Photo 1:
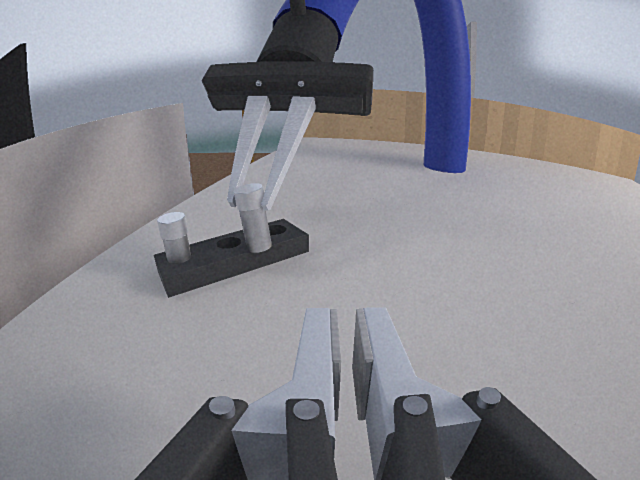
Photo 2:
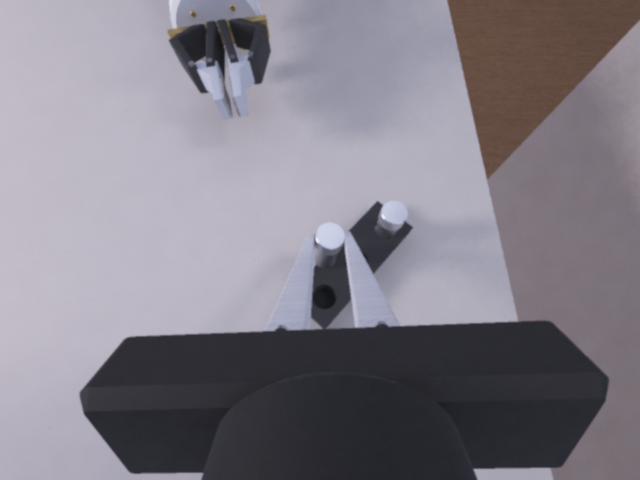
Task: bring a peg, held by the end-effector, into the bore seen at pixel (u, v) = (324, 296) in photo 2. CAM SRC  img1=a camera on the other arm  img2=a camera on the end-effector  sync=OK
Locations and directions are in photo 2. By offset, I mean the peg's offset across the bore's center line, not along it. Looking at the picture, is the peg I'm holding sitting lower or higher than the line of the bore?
higher
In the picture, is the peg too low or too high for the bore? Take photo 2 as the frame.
It's too high in the picture.
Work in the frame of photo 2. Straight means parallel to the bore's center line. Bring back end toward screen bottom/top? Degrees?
Toward screen bottom, 2°
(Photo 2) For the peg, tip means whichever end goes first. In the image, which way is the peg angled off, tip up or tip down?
Tip down
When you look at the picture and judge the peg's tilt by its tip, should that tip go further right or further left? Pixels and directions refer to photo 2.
The tip should go further right.
